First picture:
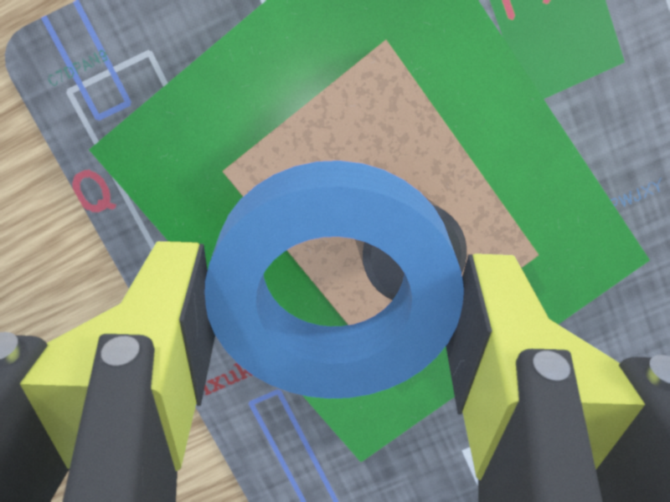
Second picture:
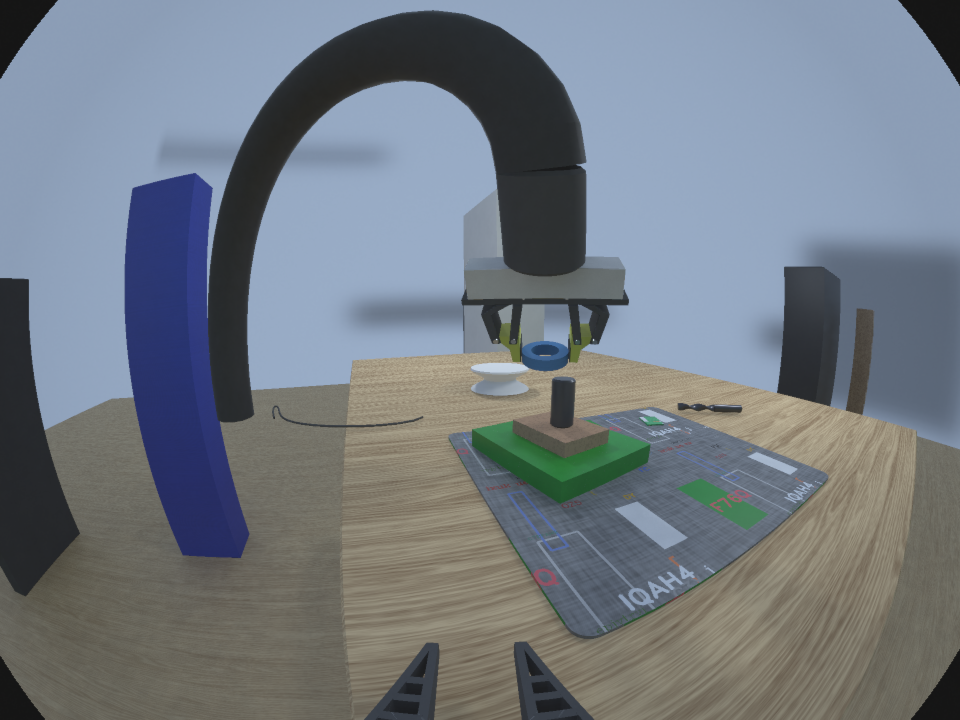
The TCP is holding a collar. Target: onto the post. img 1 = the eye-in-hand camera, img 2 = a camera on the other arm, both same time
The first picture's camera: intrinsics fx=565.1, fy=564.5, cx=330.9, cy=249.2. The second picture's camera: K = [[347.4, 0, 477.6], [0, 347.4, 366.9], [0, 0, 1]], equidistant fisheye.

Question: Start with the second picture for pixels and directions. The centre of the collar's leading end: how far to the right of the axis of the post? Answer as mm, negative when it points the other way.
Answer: -18.0
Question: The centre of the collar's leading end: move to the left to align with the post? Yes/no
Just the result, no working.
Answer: no
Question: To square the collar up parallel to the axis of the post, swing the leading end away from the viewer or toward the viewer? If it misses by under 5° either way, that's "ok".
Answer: toward
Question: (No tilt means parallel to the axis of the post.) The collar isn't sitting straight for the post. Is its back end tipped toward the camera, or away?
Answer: Toward
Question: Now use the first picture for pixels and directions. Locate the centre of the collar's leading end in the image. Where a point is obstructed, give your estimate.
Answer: (333, 270)
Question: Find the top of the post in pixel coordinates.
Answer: (416, 256)
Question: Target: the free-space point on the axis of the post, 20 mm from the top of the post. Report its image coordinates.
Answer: (435, 283)
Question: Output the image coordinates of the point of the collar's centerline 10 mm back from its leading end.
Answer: (334, 302)
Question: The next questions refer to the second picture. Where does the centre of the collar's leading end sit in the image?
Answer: (545, 360)
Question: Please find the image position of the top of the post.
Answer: (563, 378)
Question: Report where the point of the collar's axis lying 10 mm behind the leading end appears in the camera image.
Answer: (545, 350)
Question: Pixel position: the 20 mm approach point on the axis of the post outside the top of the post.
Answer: (564, 356)
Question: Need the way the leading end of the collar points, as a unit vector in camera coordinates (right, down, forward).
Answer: [0.07, 0.89, 0.45]
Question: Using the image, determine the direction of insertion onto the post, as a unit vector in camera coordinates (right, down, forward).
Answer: [0.01, 0.99, 0.17]
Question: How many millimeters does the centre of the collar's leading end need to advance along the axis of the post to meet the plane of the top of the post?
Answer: 16.1 mm
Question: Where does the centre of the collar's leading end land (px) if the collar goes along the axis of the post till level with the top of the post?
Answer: (544, 377)
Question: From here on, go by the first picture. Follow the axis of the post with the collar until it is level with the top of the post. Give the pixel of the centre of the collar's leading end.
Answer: (331, 250)
